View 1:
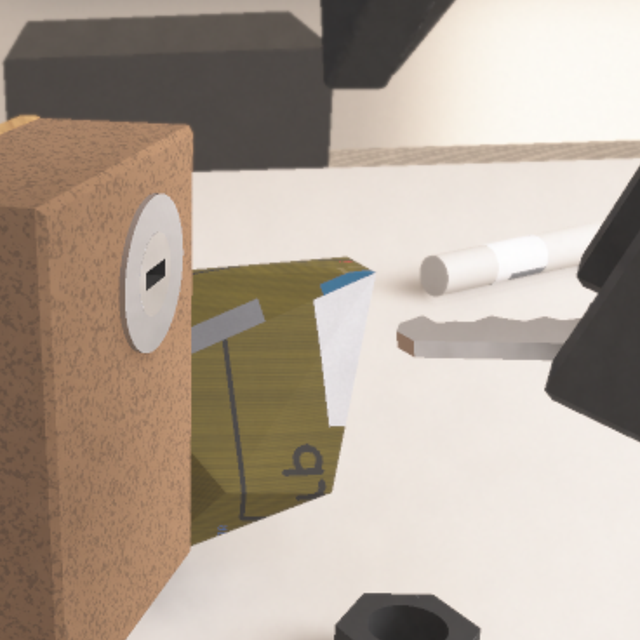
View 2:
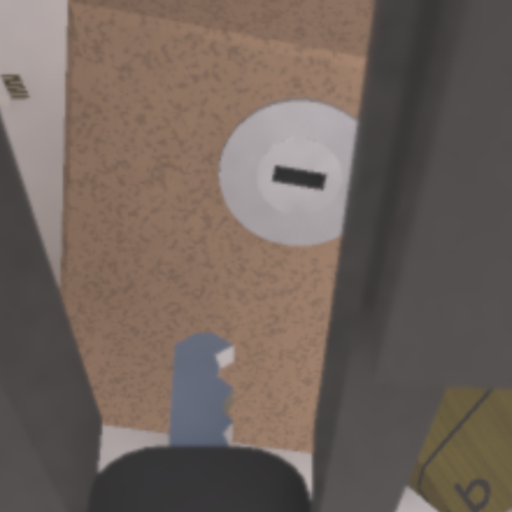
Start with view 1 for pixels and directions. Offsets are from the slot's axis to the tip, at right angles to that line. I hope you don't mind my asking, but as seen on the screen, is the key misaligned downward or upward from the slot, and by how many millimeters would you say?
Downward, 6 mm

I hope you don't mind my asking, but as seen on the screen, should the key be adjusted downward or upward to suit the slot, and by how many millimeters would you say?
Upward, 6 mm

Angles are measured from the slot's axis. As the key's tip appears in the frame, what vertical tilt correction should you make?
Tip tilted up

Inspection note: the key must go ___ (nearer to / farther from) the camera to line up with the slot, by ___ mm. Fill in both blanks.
Farther from, 12 mm
